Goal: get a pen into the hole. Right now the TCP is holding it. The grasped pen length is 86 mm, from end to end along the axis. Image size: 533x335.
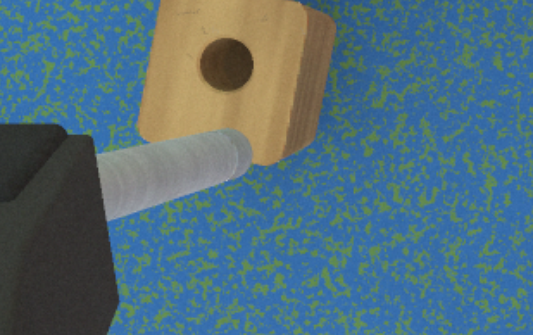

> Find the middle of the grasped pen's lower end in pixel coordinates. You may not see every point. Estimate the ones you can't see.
(230, 153)
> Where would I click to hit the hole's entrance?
(225, 64)
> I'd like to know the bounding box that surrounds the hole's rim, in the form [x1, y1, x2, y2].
[199, 37, 252, 91]
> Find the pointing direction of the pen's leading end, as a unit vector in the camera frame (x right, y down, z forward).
[0.17, -0.06, 0.98]
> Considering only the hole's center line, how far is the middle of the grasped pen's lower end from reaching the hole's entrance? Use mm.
Unclear when looking along the axis: about 20 to 42 mm. A look from the side would settle it.
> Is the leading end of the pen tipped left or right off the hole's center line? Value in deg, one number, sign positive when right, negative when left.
10
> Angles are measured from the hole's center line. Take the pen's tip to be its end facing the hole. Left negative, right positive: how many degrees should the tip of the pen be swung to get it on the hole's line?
-10°
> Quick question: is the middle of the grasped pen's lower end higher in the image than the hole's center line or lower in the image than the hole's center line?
lower
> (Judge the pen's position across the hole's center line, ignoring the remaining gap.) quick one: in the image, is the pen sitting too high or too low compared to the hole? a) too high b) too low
b
